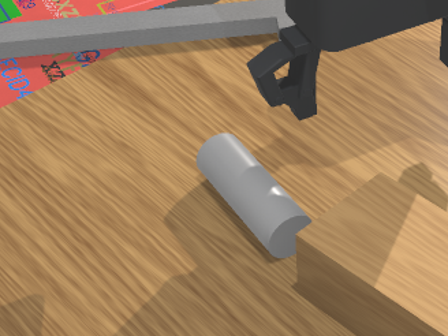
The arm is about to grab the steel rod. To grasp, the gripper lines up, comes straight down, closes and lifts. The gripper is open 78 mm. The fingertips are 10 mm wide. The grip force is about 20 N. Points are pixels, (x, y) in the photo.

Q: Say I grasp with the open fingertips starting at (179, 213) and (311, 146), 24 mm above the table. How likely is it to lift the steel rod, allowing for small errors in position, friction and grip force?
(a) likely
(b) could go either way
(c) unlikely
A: c
